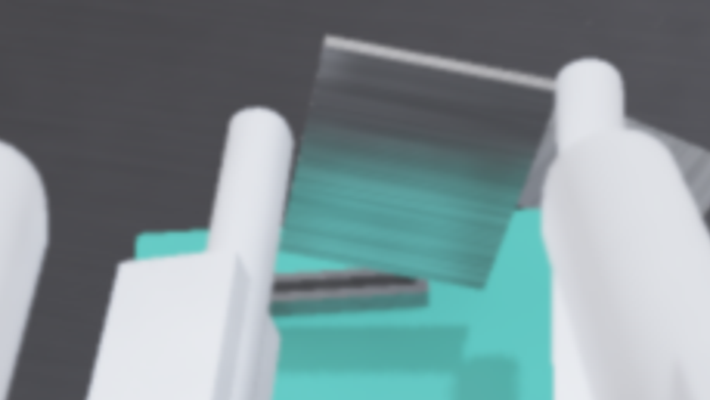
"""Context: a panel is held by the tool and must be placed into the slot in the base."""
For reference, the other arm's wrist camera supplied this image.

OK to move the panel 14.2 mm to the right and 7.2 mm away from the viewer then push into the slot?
No. That move goes the wrong way. Swing the panel's rear end 14° to the left, pivoting on its leading end. Twist it 7° anticlockwise, as seen from its rear end. Shift the panel 14.2 mm to the left and 7.2 mm away from the viewer. Then push it straight in.
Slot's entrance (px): (315, 284)
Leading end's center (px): (381, 267)
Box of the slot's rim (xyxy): [213, 272, 417, 296]
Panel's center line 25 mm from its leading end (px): (407, 183)
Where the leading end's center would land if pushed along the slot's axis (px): (383, 303)
